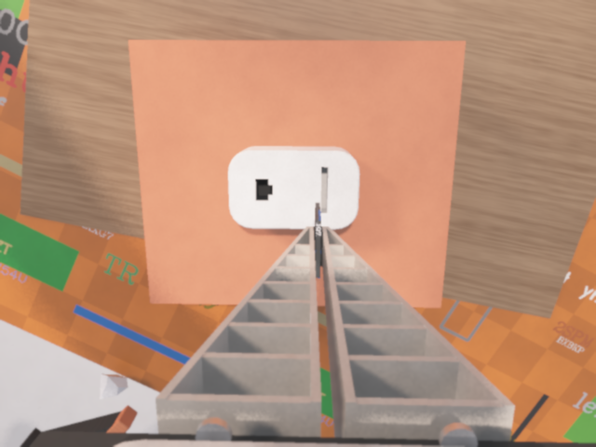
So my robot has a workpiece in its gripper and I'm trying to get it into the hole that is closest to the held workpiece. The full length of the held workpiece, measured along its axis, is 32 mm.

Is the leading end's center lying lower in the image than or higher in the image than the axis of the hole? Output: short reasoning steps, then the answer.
Leading end at (316, 228), hole at (324, 190)
Gap along the axis ≈ 42.6 mm
Pushed straight in, it lands at (315, 207)
Its miss has a component of 17.6 px down in the image
Scale that way ≈ 1.79 px/mm
Offset = 17.6 / 1.79 = 9.8 mm
So: lower
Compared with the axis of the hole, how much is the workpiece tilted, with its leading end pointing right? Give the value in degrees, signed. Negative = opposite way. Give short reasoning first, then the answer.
Leading end at (316, 228)
30 mm back along its center line: (318, 247)
If it were straight, that would be at (318, 248)
The difference has a component of 0.2 px left
At about 2.54 px/mm, that's 0.2 / 2.54 = 0.1 mm
Its rear end leans asin(0.1 / 30) = 0° that way
So: 0
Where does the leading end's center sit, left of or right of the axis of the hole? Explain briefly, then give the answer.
Leading end at (316, 228), hole at (324, 190)
Gap along the axis ≈ 42.6 mm
Pushed straight in, it lands at (315, 207)
Its miss has a component of 8.5 px left
Scale that way ≈ 1.83 px/mm
Offset = 8.5 / 1.83 = 4.6 mm
So: left
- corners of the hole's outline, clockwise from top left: (321, 166), (328, 166), (327, 213), (320, 213)
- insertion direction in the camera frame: [0.02, -0.25, 0.97]
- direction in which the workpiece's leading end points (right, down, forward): [0.03, -0.25, 0.97]
